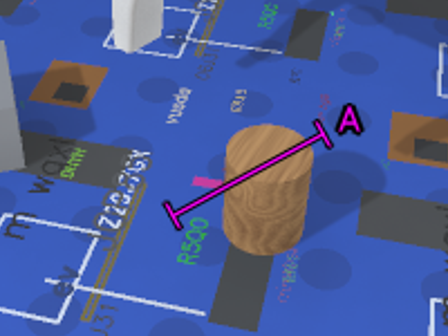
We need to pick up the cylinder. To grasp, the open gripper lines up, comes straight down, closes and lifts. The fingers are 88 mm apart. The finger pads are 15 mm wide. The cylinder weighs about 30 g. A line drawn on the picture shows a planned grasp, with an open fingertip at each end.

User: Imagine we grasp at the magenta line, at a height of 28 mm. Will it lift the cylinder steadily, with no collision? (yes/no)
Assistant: yes
